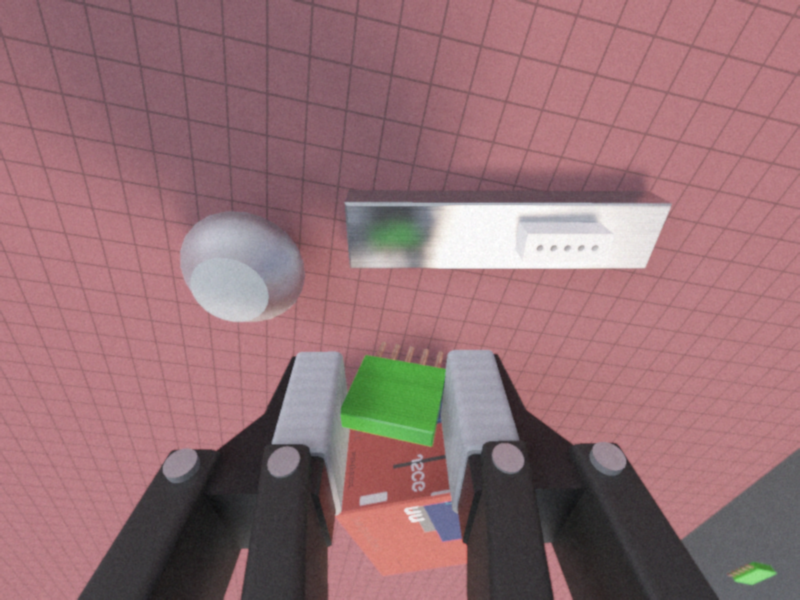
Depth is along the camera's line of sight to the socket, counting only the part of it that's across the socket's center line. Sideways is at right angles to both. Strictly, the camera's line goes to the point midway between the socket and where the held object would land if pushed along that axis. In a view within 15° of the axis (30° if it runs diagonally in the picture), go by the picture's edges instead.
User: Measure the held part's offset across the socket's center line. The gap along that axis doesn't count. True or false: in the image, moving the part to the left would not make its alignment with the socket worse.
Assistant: False
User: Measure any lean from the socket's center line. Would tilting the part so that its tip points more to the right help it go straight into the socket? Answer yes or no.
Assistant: no
